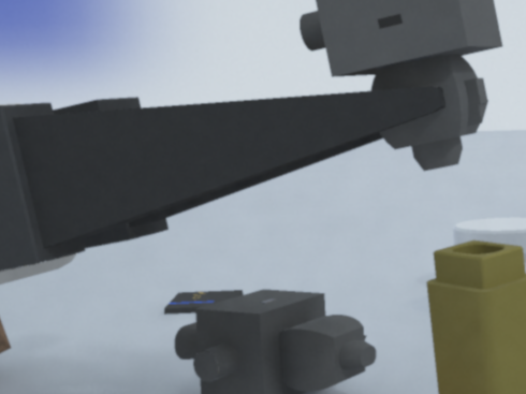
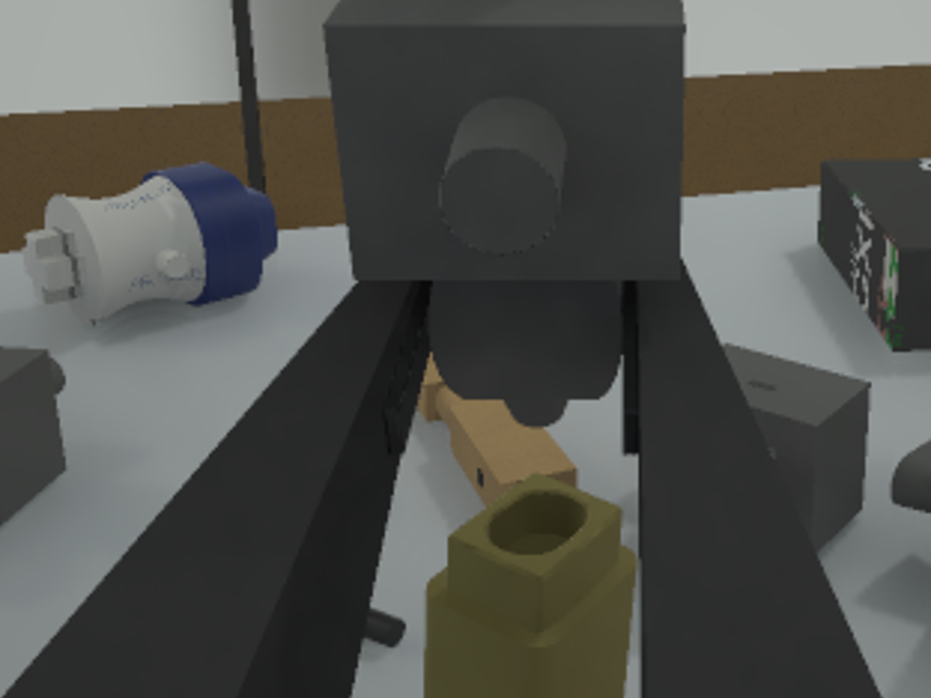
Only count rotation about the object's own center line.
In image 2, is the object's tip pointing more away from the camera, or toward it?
Away
